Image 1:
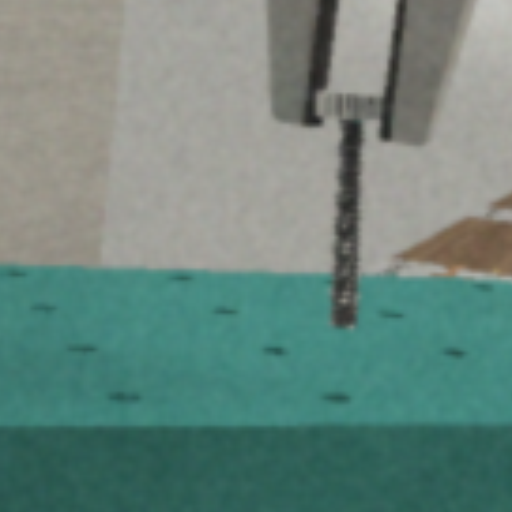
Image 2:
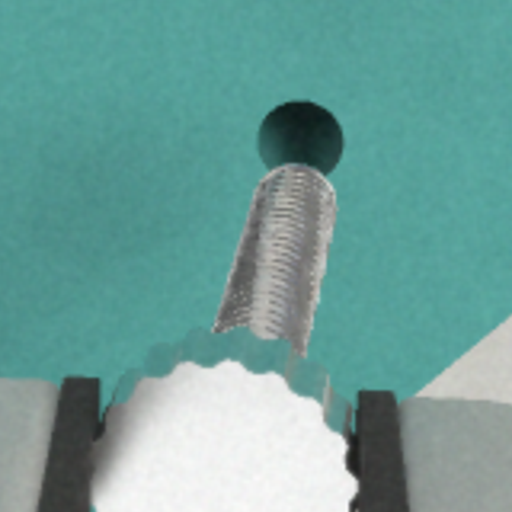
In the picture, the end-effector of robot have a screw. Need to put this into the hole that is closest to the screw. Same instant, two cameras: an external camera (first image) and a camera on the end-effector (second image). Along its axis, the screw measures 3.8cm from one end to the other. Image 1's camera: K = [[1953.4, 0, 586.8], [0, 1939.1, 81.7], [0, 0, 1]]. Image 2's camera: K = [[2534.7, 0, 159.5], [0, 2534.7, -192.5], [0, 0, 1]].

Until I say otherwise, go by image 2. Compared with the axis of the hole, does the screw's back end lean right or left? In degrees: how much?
3.6° left

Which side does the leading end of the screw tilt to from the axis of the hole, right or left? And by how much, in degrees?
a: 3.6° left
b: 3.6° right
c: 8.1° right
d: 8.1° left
b

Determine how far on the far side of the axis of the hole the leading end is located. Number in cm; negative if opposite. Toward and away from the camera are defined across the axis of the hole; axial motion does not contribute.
0.0

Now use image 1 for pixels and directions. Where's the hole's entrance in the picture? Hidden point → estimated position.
(335, 397)

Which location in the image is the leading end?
(343, 326)

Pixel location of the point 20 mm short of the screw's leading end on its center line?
(348, 205)

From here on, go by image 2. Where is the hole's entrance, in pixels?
(300, 142)

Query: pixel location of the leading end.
(296, 201)

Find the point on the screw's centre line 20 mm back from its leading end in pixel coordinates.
(262, 330)

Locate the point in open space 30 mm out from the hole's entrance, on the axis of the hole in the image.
(287, 323)

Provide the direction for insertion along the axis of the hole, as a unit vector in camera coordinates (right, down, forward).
[0.08, -0.18, 0.98]

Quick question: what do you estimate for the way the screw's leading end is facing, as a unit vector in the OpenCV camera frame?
[0.14, -0.18, 0.97]

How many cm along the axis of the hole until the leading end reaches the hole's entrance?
1.2 cm

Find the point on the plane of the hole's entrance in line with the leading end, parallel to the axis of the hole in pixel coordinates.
(300, 139)

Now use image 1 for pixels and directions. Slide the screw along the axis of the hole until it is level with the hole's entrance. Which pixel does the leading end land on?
(336, 397)

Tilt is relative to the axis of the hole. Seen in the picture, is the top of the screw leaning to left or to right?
left

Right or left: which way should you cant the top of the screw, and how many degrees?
Right, 3.2 degrees

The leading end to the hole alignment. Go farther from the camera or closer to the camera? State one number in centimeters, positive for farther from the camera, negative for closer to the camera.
0.0
